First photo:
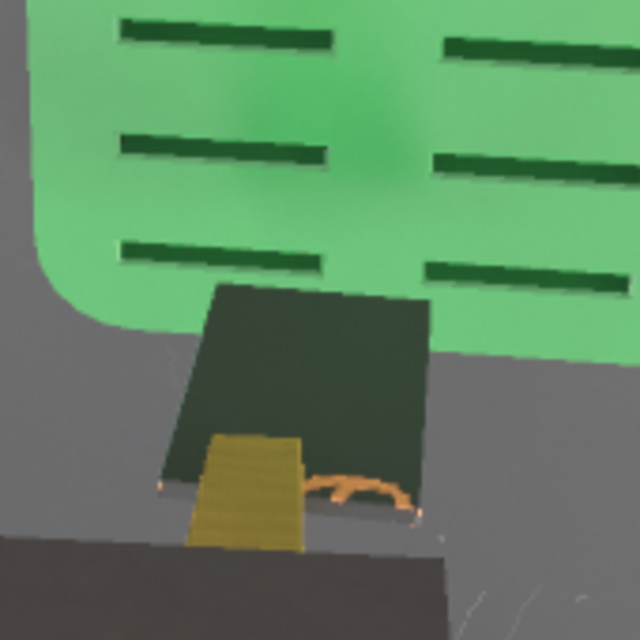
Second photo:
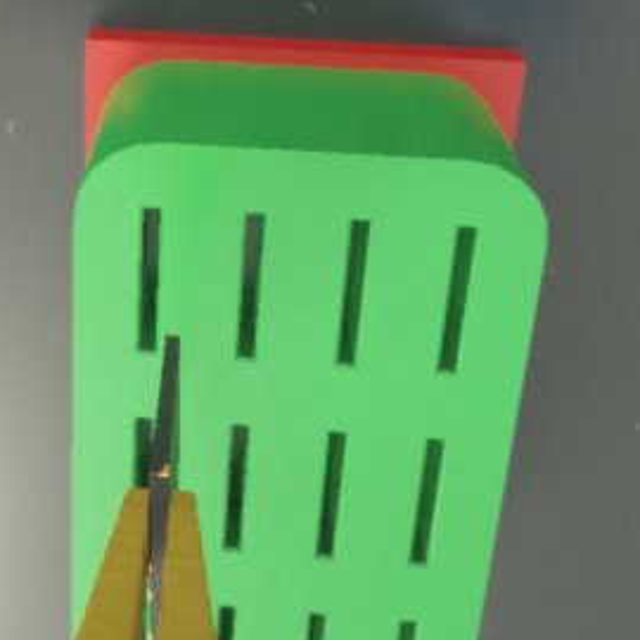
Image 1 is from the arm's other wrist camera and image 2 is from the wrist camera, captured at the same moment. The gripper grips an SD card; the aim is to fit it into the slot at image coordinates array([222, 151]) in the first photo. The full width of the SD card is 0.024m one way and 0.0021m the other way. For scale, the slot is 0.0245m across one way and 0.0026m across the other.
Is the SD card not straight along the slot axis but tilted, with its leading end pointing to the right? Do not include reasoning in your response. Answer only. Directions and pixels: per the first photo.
yes
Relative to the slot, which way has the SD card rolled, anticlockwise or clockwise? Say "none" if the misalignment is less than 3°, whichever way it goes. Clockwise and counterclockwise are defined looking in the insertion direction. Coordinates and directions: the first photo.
none
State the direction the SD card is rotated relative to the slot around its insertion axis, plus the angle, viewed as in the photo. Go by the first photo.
counterclockwise, 2°
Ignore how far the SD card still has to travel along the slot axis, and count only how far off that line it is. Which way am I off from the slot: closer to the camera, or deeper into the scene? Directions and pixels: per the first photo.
Deeper into the scene.
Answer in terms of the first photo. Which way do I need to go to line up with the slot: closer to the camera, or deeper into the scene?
Closer to the camera.
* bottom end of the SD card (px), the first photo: (323, 298)
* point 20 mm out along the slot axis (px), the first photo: (204, 247)
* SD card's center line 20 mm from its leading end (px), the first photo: (302, 416)
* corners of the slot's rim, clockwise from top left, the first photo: (118, 135), (326, 148), (325, 167), (119, 154)
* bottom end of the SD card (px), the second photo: (172, 409)
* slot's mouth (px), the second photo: (251, 289)
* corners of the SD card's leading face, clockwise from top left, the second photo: (165, 333), (180, 334), (179, 482), (164, 482)
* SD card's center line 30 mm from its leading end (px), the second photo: (159, 552)
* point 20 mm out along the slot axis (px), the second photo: (252, 368)
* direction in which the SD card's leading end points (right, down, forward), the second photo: [0.08, -0.29, 0.95]
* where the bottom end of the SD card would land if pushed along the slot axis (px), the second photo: (177, 357)
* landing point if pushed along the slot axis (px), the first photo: (326, 233)
